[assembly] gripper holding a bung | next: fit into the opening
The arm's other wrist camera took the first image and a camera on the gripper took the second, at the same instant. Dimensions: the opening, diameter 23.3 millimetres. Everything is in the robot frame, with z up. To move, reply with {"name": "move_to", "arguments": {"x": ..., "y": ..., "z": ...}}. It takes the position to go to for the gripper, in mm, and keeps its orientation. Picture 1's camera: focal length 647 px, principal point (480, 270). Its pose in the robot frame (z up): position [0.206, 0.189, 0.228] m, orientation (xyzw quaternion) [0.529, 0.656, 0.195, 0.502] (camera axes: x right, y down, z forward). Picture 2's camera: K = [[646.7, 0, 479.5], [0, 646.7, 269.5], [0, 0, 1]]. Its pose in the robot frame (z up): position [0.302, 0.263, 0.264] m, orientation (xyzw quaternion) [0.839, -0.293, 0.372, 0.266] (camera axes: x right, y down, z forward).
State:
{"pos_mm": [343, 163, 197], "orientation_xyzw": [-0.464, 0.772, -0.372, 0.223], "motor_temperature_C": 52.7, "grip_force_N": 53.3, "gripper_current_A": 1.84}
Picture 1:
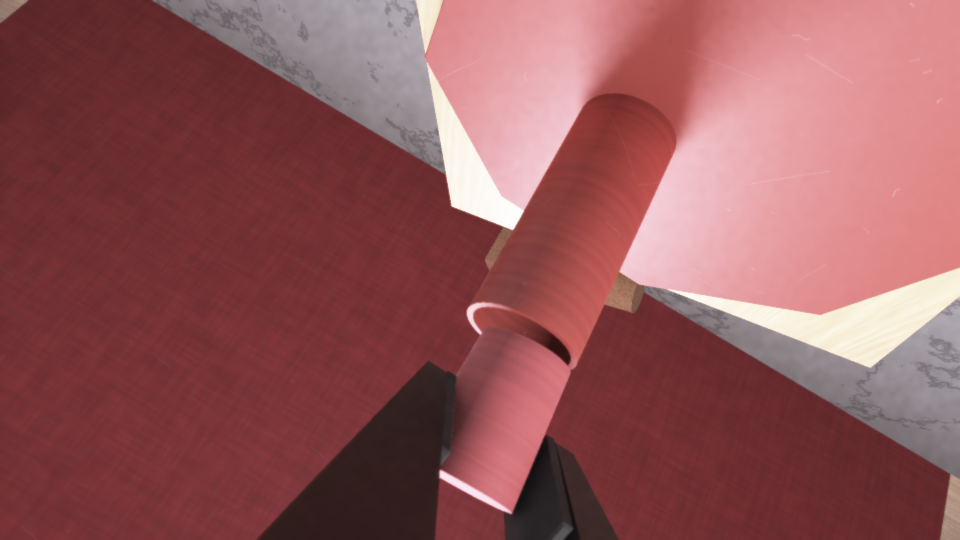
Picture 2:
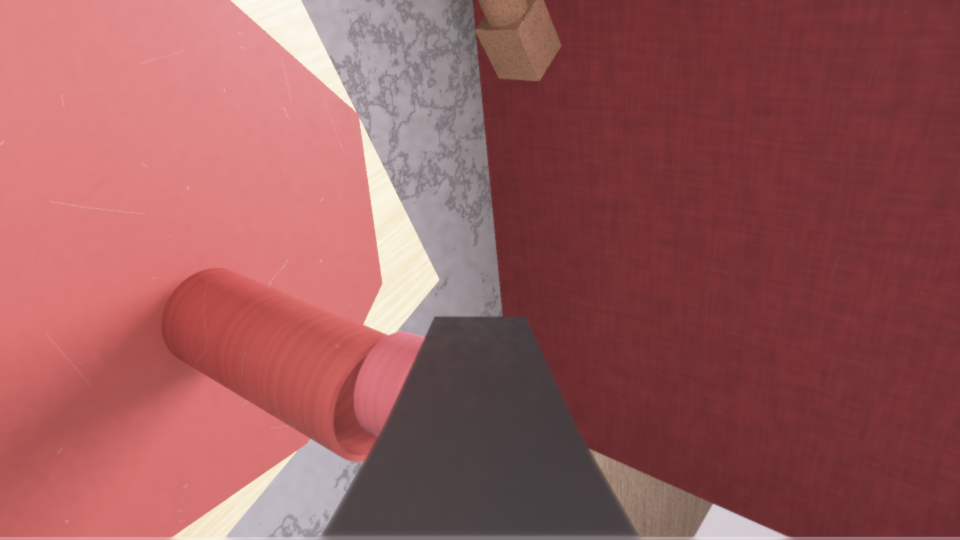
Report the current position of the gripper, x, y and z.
[343, 163, 197]
